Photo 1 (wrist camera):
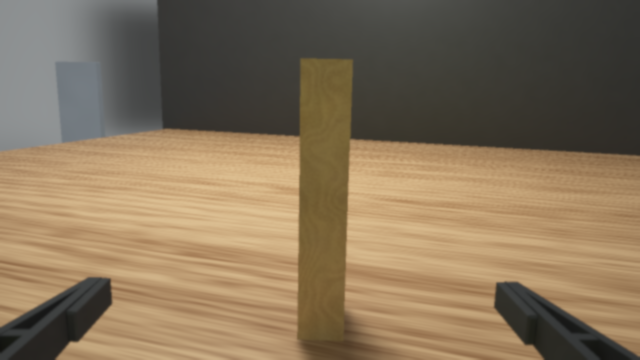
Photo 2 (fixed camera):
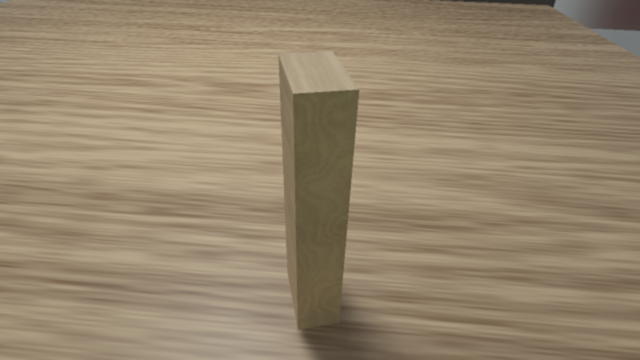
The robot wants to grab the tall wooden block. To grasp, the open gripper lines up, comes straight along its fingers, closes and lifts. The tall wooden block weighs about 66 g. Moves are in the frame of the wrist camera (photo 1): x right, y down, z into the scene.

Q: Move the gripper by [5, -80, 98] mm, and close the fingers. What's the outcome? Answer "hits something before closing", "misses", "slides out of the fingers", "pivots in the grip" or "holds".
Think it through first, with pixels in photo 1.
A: Open fingertips: [213, 71] and [429, 75]
Their height above the table: 123 mm
Way in: clear.
The fingers overlap it by 24 mm from their tips.
Width at the pads: 22 mm
Once gripped, the pads press on it head-on.
Weight: about 66 g
Center of mass: [324, 197]
The pads can hold that.
Answer: holds

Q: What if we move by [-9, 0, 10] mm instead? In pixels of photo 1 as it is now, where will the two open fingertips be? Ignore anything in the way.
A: [96, 283] and [451, 287]

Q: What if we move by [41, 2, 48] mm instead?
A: [283, 266] and [559, 269]
